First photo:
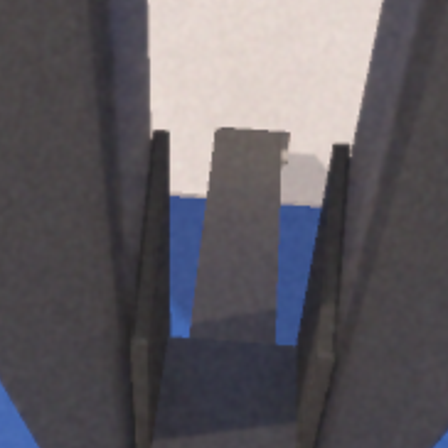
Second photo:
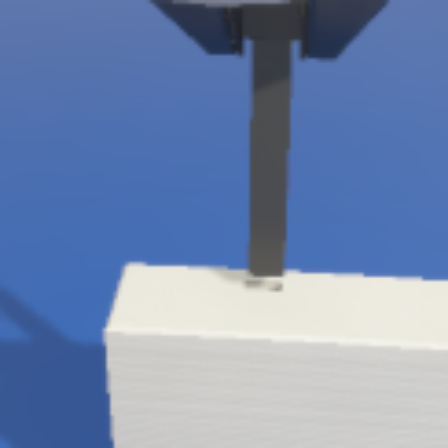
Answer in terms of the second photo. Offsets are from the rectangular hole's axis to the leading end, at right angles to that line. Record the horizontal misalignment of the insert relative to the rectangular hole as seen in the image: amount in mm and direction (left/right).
0.7 mm right

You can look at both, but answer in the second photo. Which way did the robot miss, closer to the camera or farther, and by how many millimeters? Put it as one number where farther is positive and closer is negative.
-1.9 mm

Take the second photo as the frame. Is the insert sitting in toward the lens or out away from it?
in
